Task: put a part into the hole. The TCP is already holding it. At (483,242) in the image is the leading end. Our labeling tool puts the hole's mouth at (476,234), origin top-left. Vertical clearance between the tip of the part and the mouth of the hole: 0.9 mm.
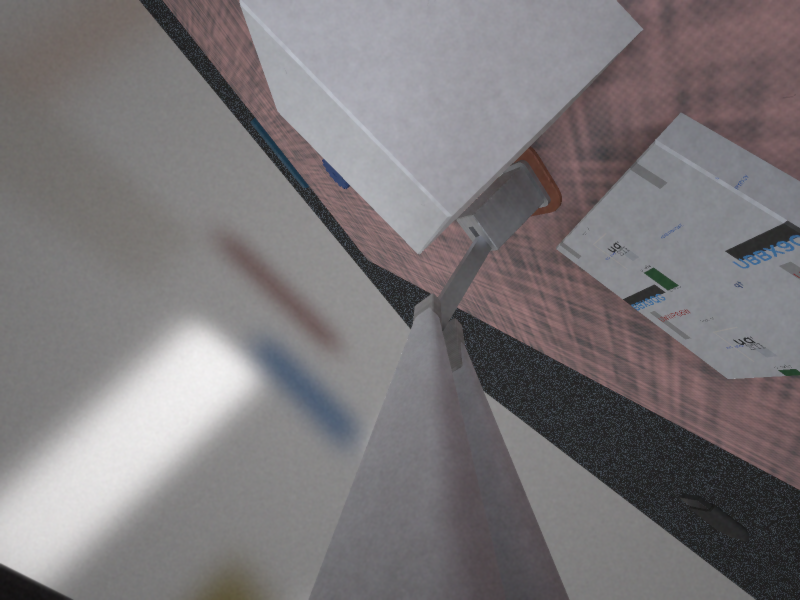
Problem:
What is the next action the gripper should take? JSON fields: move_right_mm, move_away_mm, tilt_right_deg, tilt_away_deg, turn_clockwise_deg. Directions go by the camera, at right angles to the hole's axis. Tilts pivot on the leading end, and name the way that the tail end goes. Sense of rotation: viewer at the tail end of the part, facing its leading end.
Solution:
{"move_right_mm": -4.9, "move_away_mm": 1.2, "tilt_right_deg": -9, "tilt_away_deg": 18, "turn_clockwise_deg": 2}
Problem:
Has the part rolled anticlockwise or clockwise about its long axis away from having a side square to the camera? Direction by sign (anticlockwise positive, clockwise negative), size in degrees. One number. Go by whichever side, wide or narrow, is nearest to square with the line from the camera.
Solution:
-27.1
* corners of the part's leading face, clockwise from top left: (475,237), (480,235), (491,248), (486,250)
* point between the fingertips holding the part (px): (438,316)
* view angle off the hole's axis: 63.9°
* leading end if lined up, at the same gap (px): (474,236)
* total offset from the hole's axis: 5.0 mm
